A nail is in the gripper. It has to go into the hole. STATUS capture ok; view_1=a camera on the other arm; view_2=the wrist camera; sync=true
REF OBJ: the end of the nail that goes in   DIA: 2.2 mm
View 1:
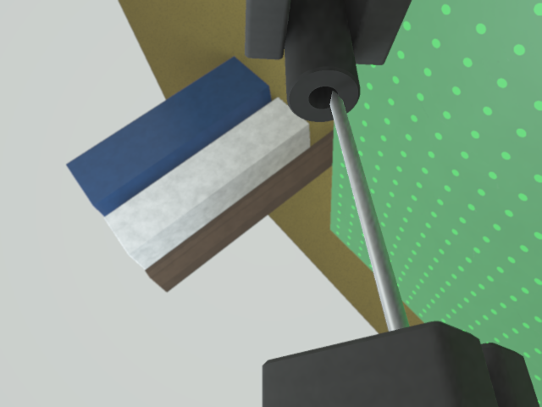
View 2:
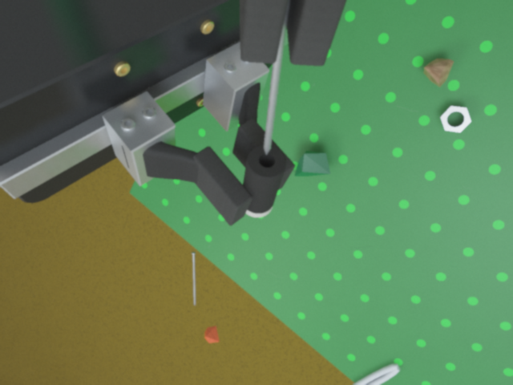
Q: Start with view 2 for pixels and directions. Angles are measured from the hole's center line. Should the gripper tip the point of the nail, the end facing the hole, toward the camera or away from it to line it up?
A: Away from it
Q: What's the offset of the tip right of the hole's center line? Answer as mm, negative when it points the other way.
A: -0.6
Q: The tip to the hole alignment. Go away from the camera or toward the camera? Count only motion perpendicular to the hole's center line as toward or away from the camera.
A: toward
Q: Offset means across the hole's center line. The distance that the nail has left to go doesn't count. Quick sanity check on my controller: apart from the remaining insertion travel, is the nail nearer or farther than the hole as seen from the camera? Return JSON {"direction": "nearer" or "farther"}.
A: {"direction": "farther"}
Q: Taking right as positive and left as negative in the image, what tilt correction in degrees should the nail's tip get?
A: -4°
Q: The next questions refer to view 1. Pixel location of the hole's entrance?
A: [323, 98]
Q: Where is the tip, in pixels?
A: [333, 91]
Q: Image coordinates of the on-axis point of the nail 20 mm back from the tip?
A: [357, 179]
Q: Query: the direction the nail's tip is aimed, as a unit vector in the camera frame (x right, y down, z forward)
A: [-0.07, -0.77, 0.63]
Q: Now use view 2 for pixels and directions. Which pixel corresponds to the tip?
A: [266, 154]
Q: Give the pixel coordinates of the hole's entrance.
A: [266, 160]
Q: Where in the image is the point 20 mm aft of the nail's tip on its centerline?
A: [272, 106]
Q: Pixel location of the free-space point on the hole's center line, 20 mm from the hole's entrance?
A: [276, 120]
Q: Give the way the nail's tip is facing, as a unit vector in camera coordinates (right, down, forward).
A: [-0.06, 0.56, 0.82]
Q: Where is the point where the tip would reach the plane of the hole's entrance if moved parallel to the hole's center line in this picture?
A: [266, 154]
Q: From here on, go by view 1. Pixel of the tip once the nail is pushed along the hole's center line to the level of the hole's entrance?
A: [333, 90]
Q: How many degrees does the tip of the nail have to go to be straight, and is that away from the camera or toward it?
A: 6°, toward the camera
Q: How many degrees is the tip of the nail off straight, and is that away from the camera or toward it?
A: 6°, away from the camera
